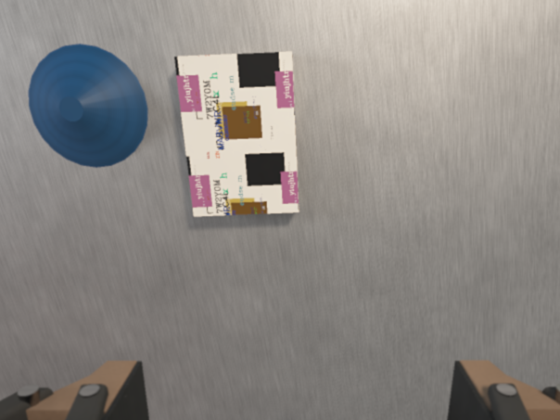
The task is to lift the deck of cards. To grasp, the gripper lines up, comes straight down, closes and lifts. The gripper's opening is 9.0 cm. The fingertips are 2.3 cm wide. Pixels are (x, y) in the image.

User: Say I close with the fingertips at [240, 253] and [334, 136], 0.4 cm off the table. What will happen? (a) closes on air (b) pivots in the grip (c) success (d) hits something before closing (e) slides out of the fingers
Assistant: e
